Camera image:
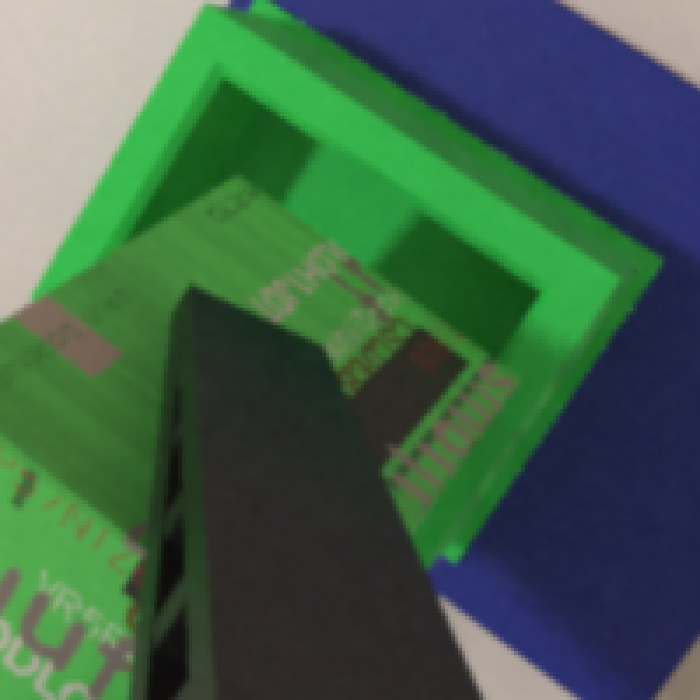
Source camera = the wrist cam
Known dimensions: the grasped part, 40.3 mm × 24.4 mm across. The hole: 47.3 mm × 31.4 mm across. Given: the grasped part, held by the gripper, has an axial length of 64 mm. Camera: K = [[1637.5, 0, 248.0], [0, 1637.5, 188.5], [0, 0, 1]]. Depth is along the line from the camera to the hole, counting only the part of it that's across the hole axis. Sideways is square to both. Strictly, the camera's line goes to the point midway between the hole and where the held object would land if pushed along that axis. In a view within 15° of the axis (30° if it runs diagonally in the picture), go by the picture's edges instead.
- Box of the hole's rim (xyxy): [94, 76, 540, 508]
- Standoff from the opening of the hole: 4.3 mm
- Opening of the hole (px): (306, 288)
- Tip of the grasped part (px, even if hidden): (329, 350)

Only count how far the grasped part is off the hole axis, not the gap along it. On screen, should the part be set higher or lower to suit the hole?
higher

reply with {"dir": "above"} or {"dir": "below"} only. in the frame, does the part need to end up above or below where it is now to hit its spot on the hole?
{"dir": "above"}
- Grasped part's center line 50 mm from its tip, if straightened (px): (172, 417)
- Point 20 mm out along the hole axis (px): (253, 304)

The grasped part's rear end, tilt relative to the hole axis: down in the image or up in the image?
Down

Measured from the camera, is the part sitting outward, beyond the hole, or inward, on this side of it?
Inward

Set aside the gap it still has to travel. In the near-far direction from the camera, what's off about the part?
It's too near the camera.
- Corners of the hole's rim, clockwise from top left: (219, 76), (540, 293), (396, 508), (94, 284)
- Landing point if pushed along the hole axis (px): (339, 346)

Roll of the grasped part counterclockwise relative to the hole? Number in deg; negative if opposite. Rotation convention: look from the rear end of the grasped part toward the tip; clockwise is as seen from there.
-2

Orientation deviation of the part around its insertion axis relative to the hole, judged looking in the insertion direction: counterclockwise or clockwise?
clockwise

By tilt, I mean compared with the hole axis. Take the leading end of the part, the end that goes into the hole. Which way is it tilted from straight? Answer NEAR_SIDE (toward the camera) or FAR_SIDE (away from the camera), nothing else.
NEAR_SIDE

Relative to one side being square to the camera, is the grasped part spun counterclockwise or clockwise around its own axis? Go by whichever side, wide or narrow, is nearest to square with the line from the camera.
Counterclockwise
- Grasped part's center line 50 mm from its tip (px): (123, 544)
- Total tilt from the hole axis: 16°
